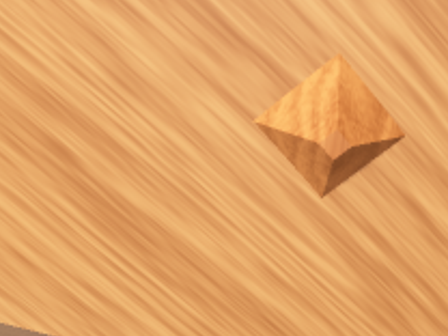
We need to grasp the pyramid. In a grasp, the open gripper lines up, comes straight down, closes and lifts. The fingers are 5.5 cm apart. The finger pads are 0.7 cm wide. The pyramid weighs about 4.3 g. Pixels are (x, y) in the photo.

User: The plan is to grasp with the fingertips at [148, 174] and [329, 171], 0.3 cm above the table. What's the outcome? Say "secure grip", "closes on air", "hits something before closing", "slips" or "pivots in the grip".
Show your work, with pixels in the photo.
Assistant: Way in: a finger hits the pyramid at [332, 169].
Answer: hits something before closing
